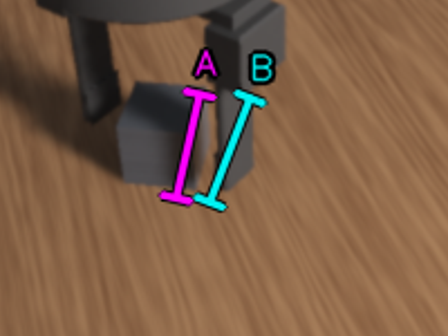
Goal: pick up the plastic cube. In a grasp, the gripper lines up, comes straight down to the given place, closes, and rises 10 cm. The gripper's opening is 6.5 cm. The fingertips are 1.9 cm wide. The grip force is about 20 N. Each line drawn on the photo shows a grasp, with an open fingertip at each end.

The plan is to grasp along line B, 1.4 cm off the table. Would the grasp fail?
Yes.
